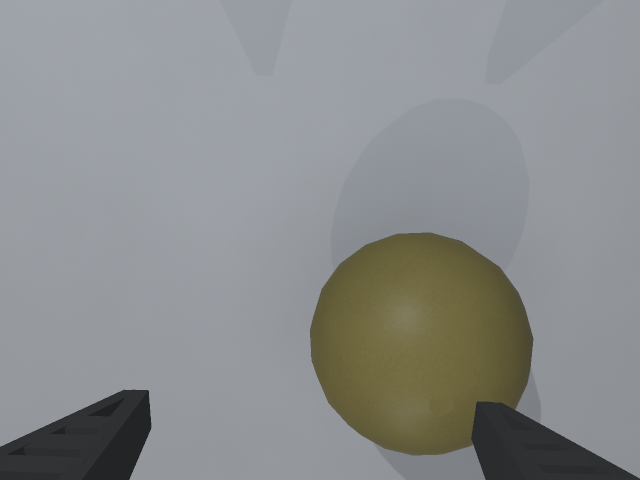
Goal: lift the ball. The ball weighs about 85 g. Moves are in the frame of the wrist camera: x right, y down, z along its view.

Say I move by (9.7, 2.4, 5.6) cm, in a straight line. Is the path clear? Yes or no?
No

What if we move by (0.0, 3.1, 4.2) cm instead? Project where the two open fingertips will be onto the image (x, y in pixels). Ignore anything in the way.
(201, 466) and (427, 474)

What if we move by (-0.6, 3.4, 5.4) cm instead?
(192, 457) and (400, 464)

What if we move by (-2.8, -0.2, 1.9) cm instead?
(59, 372) and (331, 381)

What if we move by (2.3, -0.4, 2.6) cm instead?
(274, 356) and (530, 364)

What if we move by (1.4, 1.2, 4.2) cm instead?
(249, 399) and (476, 407)

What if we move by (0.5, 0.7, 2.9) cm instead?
(206, 396) and (456, 405)
